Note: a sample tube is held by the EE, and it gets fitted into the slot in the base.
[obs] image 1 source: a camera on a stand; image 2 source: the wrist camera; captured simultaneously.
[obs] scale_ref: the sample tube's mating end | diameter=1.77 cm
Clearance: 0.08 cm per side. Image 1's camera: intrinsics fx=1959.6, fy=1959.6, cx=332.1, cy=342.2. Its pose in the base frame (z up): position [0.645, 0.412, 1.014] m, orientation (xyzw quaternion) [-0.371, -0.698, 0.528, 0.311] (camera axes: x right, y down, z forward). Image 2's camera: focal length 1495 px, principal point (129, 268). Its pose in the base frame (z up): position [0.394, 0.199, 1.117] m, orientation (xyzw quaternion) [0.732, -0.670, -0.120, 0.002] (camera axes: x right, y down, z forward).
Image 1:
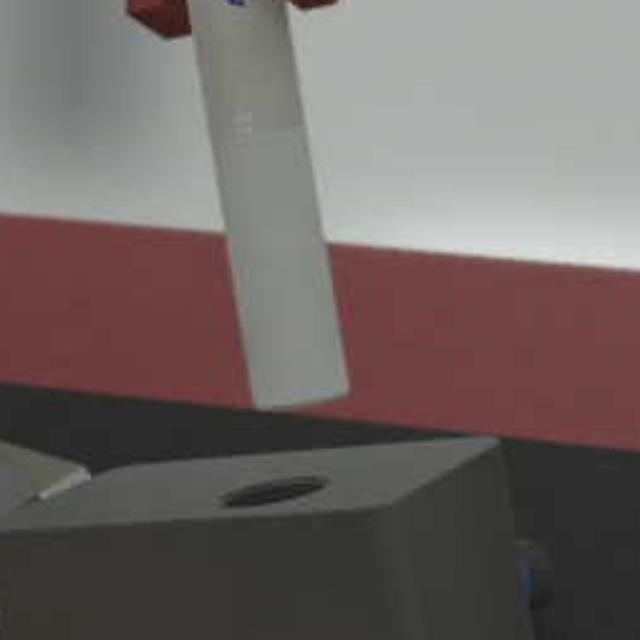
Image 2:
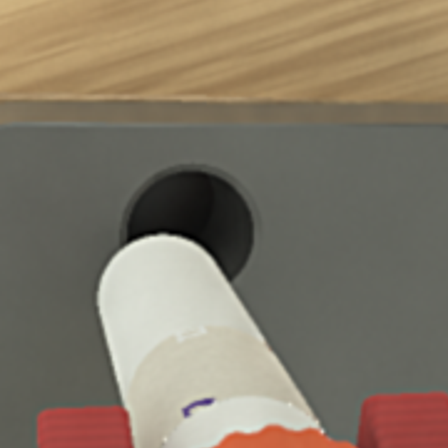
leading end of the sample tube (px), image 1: (302, 402)
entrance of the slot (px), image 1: (272, 491)
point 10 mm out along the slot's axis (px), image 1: (262, 438)
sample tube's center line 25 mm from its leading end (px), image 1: (280, 268)
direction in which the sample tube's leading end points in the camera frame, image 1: [0.16, 0.98, 0.08]
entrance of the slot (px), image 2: (191, 235)
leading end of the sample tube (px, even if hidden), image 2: (161, 296)
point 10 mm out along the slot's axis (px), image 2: (200, 245)
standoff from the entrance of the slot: 14.8 mm
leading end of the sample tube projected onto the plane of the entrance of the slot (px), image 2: (150, 277)
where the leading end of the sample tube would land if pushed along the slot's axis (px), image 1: (317, 480)
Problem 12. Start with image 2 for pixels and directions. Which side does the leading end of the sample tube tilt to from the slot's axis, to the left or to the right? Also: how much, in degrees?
0°
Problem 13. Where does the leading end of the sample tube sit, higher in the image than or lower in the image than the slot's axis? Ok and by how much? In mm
lower, 6.3 mm
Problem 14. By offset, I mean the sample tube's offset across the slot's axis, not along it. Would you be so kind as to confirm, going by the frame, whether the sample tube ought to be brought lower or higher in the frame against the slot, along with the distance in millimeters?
Higher, 6.3 mm
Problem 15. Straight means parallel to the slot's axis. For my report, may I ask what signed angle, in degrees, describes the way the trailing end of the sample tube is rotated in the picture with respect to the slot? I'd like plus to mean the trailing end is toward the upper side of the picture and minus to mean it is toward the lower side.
-3°
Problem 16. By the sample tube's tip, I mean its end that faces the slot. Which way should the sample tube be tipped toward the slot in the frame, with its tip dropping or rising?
dropping
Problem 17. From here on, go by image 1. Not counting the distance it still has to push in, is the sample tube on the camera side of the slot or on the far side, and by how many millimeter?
On the far side, 2.1 mm.
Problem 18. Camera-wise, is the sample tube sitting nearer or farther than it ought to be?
farther
